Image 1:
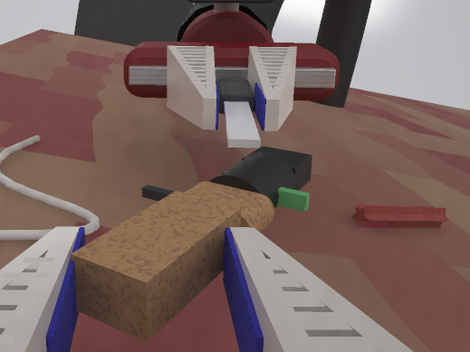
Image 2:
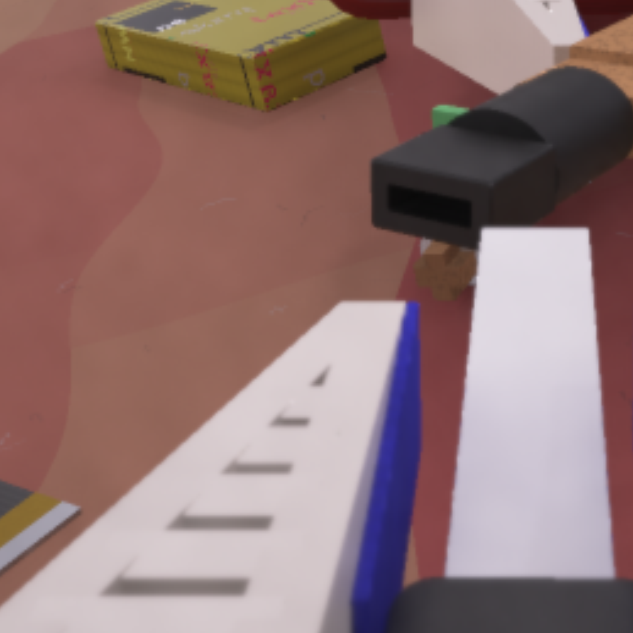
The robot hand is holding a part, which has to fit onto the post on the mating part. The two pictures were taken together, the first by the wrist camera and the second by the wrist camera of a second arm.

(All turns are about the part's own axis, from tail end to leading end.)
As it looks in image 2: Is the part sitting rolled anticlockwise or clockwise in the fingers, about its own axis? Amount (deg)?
0 degrees
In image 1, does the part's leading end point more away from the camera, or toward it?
away
